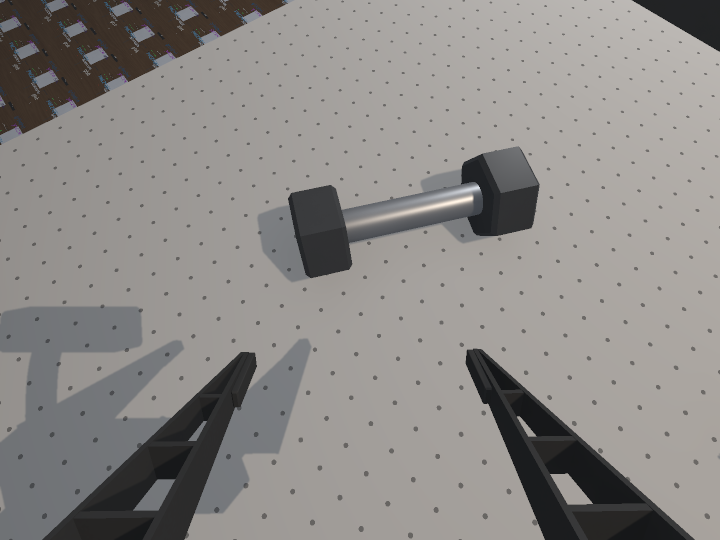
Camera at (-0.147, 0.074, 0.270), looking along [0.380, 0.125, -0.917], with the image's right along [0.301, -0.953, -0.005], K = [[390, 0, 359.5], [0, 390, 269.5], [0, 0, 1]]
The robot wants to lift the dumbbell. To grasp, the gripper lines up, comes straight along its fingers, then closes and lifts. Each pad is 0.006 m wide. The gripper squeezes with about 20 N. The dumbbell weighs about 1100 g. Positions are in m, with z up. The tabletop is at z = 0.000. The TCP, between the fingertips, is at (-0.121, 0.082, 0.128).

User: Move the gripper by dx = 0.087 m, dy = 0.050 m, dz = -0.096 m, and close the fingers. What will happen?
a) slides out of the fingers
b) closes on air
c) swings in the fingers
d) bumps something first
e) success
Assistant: c

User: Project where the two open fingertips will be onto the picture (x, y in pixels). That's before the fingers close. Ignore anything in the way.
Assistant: (274, 242) and (385, 240)

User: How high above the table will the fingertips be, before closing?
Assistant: 0.032 m
